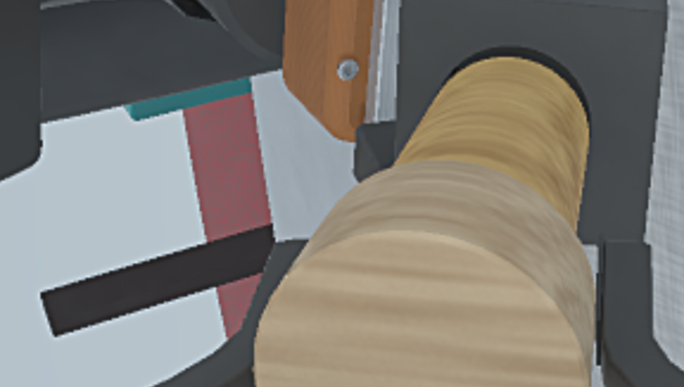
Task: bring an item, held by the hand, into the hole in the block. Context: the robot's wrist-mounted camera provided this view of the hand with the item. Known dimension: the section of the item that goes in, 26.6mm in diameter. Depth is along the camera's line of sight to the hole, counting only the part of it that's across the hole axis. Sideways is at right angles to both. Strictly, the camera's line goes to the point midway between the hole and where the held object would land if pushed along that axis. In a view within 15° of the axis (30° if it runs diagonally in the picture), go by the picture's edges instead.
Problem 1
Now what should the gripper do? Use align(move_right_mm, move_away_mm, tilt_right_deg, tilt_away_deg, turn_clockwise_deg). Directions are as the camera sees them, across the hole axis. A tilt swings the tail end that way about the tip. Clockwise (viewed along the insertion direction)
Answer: align(-0.2, -0.1, 0, 0, 0)
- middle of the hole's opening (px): (511, 123)
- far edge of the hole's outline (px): (486, 193)
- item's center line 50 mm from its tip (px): (464, 254)
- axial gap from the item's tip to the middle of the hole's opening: 5 mm
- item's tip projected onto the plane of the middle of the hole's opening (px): (512, 124)
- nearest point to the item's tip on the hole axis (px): (508, 131)
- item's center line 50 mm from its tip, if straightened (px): (466, 254)
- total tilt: 0°
